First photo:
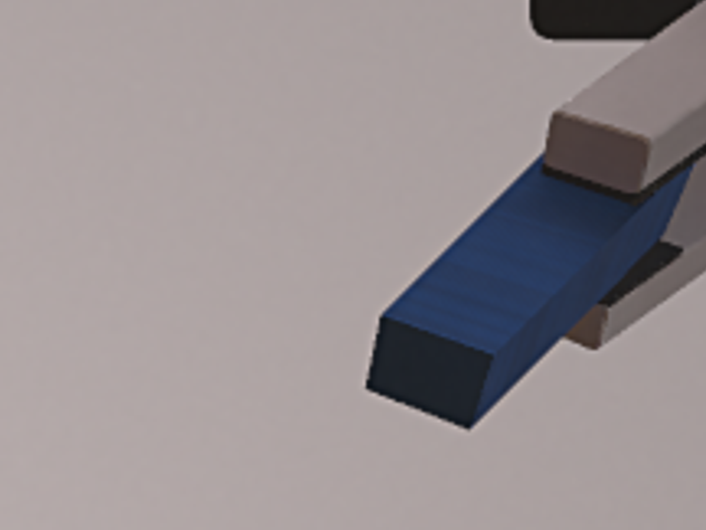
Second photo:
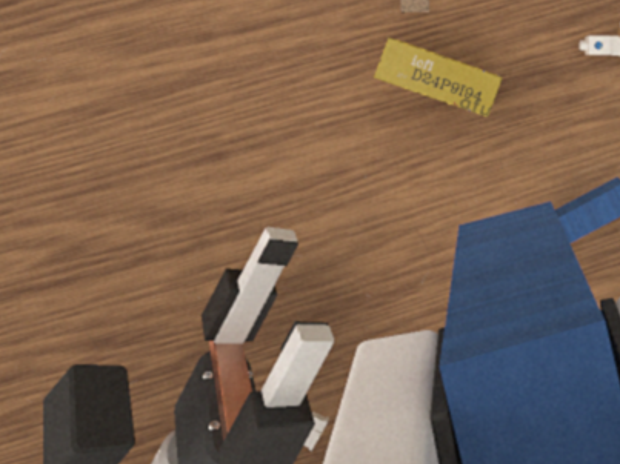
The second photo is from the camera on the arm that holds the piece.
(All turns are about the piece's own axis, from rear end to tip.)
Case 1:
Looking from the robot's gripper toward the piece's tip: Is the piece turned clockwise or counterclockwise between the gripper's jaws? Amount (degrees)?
5 deg counterclockwise
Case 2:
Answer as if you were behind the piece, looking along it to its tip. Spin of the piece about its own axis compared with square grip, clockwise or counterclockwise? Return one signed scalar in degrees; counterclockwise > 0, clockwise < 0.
5
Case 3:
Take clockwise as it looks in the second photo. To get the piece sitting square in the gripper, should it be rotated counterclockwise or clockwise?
Clockwise
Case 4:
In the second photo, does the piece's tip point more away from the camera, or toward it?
Away
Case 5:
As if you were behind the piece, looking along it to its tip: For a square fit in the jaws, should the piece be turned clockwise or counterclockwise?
Clockwise
